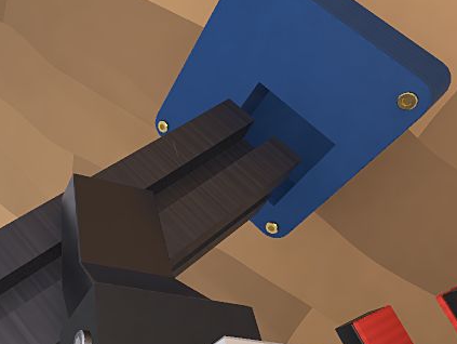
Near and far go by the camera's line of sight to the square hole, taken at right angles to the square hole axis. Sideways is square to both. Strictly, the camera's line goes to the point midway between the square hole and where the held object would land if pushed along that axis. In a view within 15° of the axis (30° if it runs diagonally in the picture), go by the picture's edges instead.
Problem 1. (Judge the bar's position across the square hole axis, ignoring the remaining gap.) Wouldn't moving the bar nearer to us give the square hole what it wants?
Yes
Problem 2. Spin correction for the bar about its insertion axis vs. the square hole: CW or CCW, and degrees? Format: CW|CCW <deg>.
CW 3
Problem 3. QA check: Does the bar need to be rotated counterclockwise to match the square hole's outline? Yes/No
No
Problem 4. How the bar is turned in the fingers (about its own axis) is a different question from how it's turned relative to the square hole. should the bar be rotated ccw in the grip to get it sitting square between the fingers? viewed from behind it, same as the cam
no
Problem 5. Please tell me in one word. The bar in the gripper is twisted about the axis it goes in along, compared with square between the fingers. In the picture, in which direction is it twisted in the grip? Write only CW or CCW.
CCW
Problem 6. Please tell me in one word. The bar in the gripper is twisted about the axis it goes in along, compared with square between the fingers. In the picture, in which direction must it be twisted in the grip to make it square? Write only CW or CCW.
CW
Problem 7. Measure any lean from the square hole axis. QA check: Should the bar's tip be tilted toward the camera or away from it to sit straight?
The tip should be tilted 8° away from the camera.
